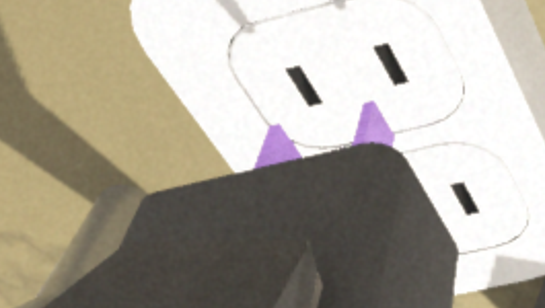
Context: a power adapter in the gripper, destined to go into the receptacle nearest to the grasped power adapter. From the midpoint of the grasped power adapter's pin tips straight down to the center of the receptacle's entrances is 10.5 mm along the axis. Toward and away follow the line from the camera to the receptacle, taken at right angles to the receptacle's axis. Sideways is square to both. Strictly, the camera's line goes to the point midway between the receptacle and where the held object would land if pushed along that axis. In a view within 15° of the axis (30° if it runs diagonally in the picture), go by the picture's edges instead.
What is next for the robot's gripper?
It's lined up and straight, so slide it straight in.
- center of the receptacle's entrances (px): (347, 75)
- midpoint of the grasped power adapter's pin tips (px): (333, 128)
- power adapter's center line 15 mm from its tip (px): (306, 220)
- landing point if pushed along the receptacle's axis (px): (348, 75)
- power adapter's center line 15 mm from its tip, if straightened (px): (306, 220)
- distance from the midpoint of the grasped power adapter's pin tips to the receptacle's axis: 0.2 mm
